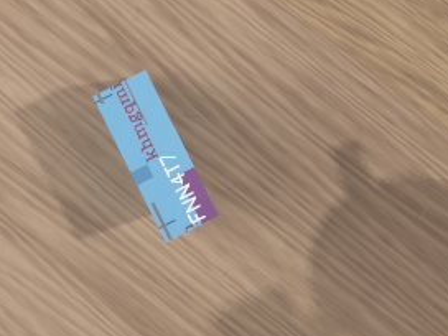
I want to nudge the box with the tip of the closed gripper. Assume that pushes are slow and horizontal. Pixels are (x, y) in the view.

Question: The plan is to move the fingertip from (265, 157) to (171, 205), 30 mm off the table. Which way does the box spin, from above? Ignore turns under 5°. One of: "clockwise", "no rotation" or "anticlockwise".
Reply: clockwise
